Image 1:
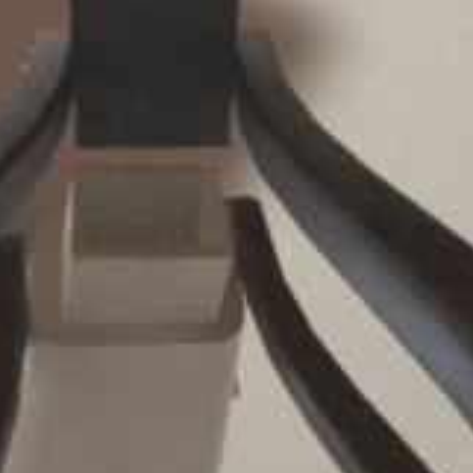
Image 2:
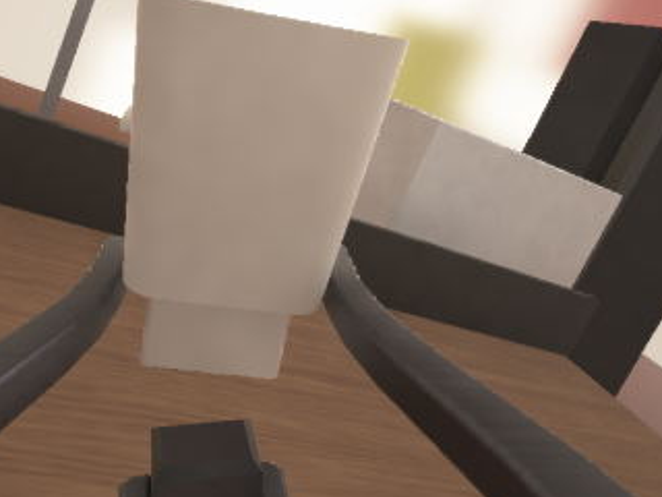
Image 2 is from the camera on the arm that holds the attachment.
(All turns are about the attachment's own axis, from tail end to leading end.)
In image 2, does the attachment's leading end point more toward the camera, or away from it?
away
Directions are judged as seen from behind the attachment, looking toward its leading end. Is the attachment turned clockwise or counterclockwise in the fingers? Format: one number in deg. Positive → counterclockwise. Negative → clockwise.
4
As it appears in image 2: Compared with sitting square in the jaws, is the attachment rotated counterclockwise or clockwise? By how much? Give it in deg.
counterclockwise, 4°
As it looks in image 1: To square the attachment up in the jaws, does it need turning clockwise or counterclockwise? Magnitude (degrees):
counterclockwise, 4°
